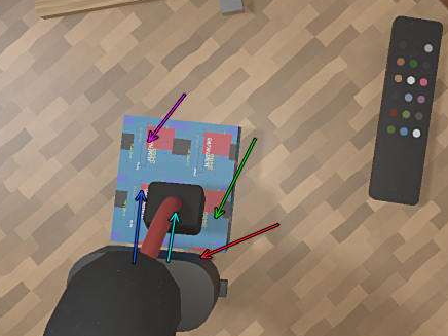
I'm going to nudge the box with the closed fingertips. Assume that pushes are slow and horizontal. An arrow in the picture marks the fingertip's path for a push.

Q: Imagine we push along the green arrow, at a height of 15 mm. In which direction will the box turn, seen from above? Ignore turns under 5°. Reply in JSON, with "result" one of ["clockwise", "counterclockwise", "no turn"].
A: {"result": "clockwise"}
